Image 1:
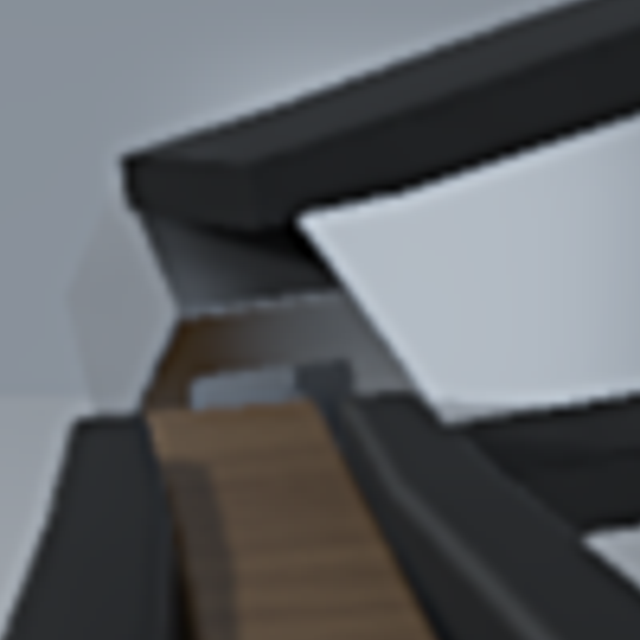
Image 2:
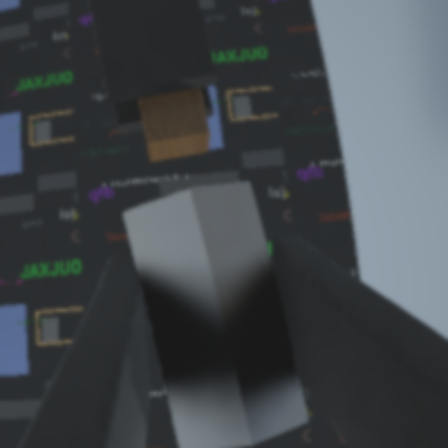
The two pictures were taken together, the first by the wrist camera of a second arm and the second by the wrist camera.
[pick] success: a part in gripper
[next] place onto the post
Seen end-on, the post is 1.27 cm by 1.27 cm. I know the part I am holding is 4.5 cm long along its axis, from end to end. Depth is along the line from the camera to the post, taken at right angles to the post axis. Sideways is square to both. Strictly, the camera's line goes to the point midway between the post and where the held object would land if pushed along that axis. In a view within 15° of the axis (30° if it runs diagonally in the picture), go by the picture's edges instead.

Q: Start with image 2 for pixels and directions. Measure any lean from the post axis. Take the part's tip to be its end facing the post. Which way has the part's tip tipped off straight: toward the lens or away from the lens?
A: Toward the lens, by 2.5°.

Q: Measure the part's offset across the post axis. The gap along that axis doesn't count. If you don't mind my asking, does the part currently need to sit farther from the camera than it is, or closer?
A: farther

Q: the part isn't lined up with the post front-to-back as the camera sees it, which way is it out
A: forward, toward the camera

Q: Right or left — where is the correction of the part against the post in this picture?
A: Right

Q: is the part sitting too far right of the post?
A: no

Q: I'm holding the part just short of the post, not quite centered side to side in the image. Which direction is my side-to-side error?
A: Leftward.

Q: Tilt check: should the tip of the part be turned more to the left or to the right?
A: right

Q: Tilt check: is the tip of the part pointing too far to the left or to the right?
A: left

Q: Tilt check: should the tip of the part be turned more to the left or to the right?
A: right
